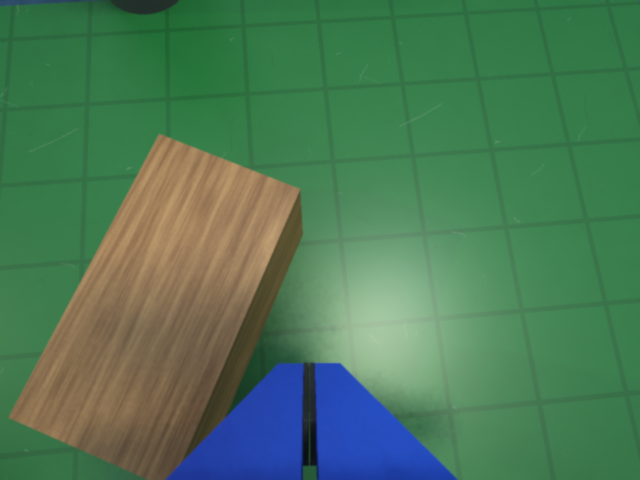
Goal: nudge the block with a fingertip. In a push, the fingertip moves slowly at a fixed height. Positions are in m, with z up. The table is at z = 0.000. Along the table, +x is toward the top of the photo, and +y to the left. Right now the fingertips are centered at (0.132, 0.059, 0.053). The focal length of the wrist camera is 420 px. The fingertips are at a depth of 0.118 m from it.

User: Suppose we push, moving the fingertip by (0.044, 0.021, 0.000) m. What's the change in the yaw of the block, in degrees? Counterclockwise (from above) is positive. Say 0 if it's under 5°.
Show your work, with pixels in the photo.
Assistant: The push goes from (309, 381) to (240, 227).
In the photo, it goes mostly up.
The center of mass is at (192, 303). Projected to the push's height, it's at (170, 297).
The push's line passes right of the center of mass.
Pushing up, right of the center of mass, turns it counterclockwise.
Answer: 27
